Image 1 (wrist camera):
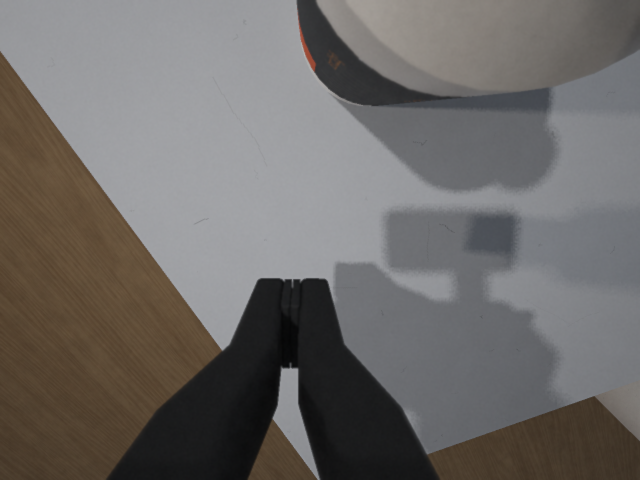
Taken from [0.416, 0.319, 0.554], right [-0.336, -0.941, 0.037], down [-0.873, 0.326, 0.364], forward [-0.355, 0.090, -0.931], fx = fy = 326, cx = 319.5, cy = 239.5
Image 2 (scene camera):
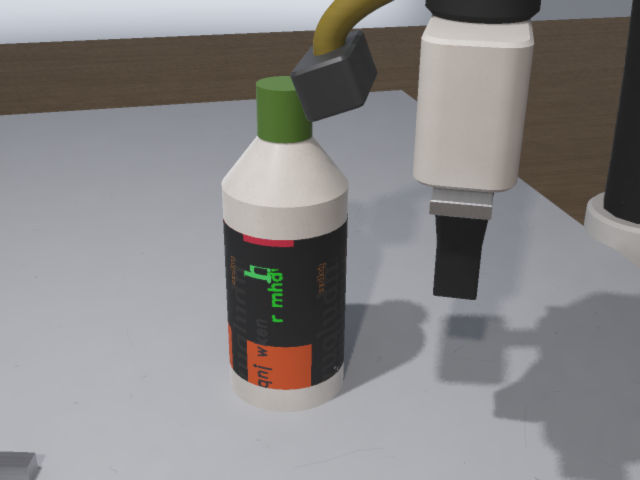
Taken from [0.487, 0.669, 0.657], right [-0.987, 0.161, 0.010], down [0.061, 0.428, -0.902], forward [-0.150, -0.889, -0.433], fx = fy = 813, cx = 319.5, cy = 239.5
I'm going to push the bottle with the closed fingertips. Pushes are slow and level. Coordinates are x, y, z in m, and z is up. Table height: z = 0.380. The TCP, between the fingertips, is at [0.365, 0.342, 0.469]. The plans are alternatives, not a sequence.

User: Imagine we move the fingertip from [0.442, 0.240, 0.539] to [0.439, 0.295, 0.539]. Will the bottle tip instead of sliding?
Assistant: Yes.

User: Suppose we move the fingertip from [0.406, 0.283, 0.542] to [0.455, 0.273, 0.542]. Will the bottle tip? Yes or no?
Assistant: Yes

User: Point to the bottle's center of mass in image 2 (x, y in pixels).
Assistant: [286, 269]
